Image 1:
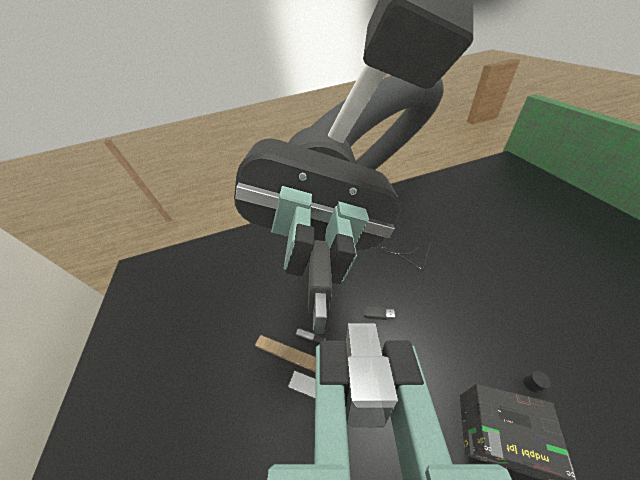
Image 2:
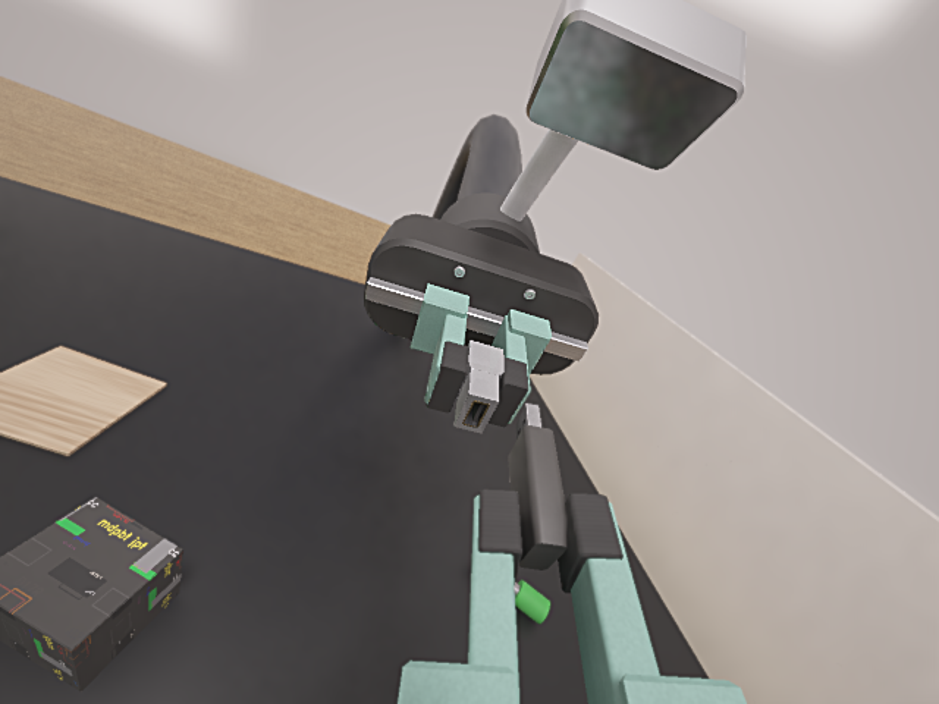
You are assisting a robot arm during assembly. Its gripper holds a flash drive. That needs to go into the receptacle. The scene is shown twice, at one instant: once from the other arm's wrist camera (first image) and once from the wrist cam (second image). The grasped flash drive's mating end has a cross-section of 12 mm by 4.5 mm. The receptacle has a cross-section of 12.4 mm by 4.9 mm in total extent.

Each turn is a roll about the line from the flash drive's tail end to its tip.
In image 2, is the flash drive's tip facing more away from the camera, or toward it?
away
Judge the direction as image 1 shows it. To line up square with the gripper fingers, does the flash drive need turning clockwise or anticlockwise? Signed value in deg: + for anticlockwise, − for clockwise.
-13
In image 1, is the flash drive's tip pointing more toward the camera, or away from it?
toward
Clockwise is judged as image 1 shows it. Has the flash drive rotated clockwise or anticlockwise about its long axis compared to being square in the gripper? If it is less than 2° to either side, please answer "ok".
anticlockwise
